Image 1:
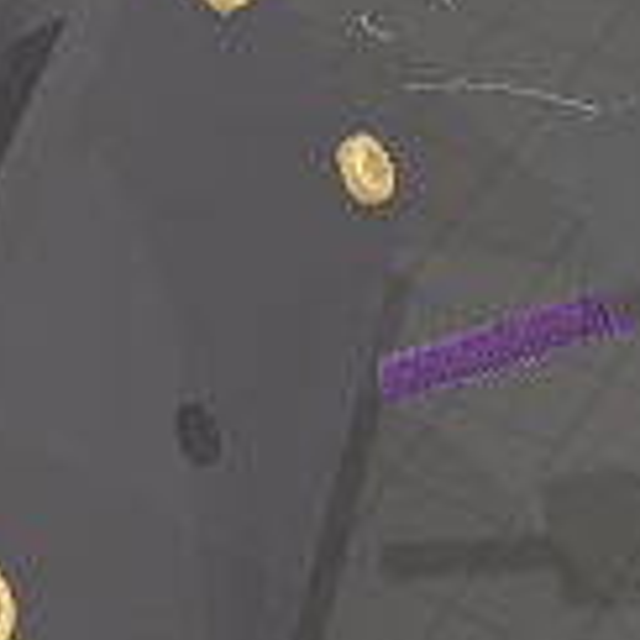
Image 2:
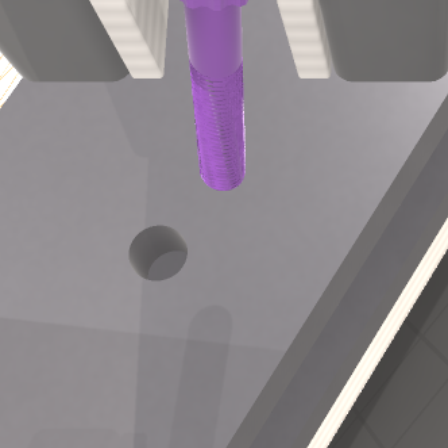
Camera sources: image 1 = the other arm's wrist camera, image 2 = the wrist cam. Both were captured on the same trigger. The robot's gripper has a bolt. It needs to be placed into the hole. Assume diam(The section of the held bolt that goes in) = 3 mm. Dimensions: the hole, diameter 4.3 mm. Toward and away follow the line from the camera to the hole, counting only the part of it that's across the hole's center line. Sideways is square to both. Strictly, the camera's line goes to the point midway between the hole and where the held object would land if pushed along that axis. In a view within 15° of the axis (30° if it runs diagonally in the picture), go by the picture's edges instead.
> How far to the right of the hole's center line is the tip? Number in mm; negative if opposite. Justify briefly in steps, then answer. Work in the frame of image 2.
Tip at [222, 171], hole at [158, 253]
Gap along the axis ≈ 8.9 mm
Pushed straight in, it lands at [248, 223]
Its miss has a component of 92.3 px to the right
Scale that way ≈ 13.91 px/mm
Offset = 92.3 / 13.91 = 6.6 mm
=> +6.6

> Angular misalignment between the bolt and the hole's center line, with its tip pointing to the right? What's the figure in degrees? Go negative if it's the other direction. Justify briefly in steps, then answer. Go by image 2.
Tip at [222, 171]
10 mm back along its center line: [217, 90]
If it were straight, that would be at [187, 98]
The difference has a component of 30.4 px to the right
At about 17.33 px/mm, that's 30.4 / 17.33 = 1.8 mm
Its back end leans asin(1.8 / 10) = 10° that way, so its tip points to the left
=> -10
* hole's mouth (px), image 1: [198, 434]
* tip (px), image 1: [386, 381]
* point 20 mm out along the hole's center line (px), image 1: [501, 329]
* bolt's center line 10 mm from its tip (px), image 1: [550, 329]
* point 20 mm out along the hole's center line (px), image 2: [66, 125]
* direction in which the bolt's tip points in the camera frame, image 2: [-0.17, 0.29, 0.94]
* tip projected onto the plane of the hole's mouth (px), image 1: [260, 424]

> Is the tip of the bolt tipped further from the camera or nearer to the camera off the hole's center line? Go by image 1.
nearer

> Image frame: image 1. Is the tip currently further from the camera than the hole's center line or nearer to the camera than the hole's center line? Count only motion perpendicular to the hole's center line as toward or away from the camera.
further

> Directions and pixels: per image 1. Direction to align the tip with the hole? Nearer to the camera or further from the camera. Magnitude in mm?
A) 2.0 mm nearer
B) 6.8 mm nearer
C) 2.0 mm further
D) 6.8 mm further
B
